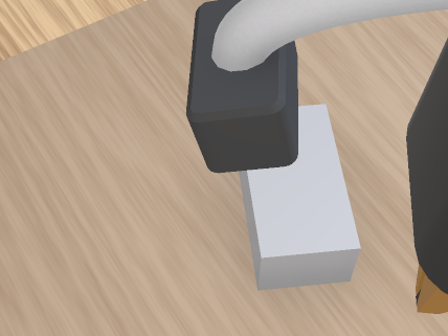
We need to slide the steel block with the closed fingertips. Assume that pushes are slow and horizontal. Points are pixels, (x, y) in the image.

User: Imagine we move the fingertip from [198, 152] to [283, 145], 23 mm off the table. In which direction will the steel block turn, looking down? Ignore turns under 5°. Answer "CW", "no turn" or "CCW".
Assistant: CW
